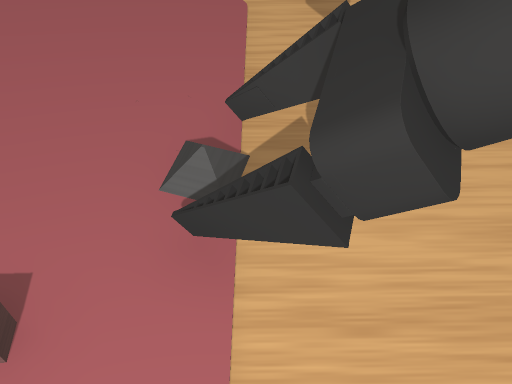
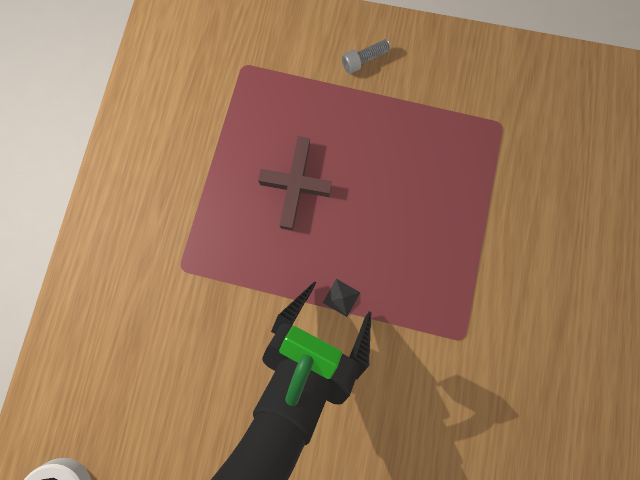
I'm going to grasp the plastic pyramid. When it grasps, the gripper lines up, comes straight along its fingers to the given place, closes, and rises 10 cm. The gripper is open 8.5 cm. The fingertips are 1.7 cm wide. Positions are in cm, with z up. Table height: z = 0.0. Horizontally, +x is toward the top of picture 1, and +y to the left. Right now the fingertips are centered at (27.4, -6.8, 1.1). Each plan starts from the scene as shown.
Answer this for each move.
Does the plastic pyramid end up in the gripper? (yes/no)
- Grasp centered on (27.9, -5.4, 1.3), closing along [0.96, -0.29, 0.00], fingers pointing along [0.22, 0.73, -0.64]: no
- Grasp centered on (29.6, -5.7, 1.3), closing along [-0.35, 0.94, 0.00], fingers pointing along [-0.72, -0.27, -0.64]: no
